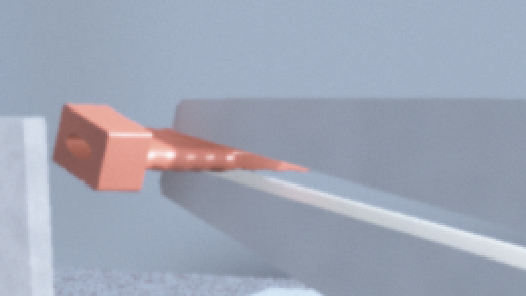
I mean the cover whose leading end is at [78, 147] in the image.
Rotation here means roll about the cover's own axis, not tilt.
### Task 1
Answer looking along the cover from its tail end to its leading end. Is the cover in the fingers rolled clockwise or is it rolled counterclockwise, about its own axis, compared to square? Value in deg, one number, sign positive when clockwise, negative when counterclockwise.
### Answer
-6
